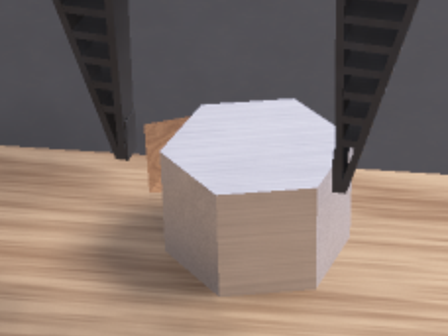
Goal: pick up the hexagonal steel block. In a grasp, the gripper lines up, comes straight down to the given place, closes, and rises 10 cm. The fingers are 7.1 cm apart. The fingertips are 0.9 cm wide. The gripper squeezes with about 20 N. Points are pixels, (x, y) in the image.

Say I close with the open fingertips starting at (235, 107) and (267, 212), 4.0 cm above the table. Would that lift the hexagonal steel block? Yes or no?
Yes
